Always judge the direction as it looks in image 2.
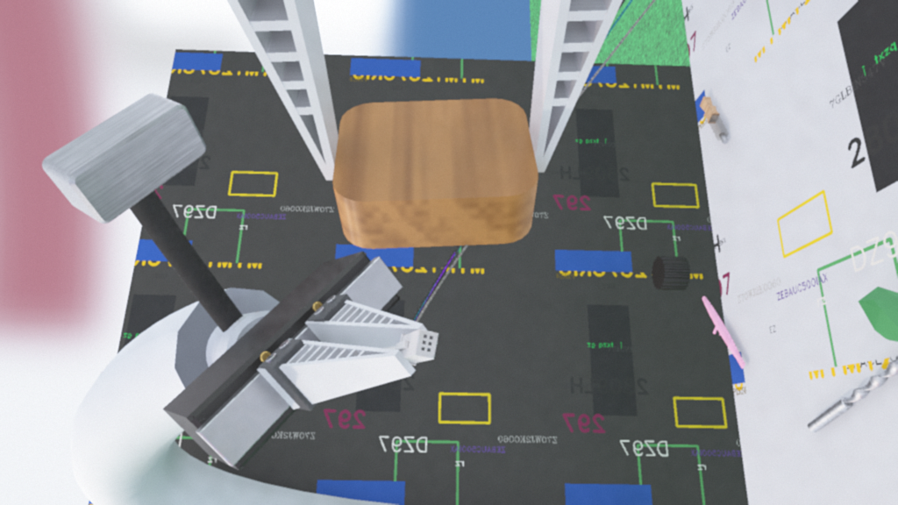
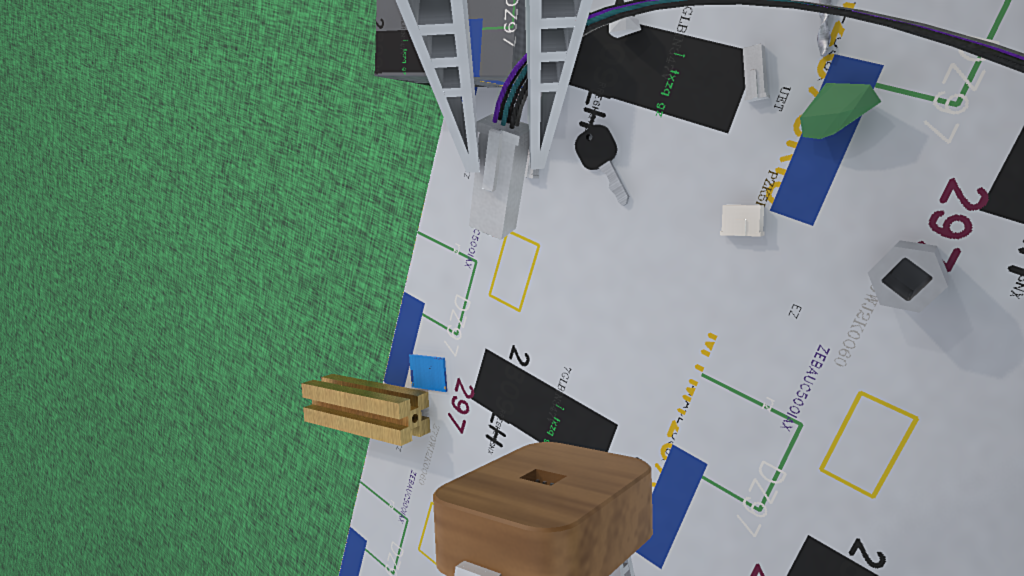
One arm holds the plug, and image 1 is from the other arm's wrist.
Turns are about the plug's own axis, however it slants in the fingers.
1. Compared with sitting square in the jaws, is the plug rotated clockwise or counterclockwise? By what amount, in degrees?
Clockwise, 32°
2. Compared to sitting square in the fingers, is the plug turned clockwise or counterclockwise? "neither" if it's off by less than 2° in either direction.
Clockwise
